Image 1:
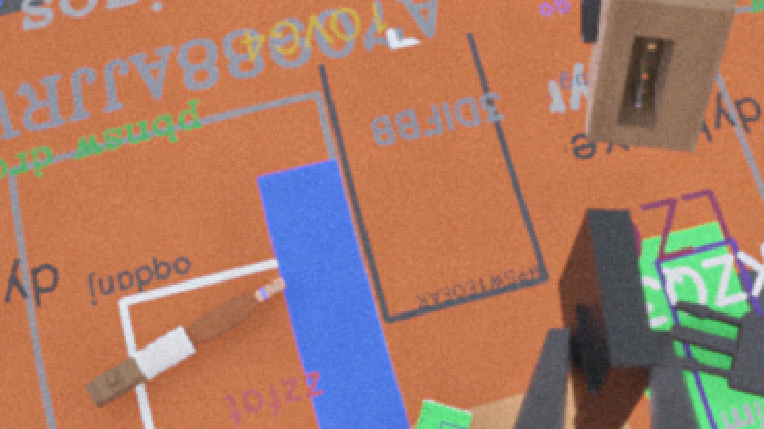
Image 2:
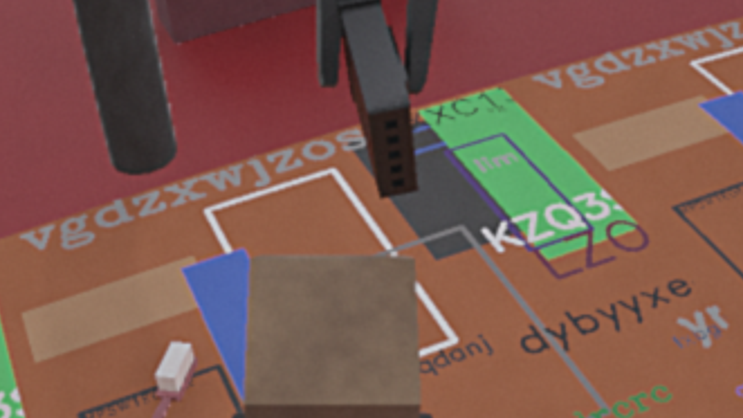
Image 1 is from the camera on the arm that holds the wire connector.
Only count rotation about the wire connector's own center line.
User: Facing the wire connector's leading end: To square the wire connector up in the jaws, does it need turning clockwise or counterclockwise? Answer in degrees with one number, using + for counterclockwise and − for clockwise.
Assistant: -14

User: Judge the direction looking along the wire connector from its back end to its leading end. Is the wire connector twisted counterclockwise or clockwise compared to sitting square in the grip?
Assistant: clockwise

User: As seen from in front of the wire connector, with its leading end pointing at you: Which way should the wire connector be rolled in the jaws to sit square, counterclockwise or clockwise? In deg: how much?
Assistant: clockwise, 14°

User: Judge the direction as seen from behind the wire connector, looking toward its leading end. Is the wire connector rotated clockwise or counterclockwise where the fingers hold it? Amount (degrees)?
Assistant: clockwise, 14°
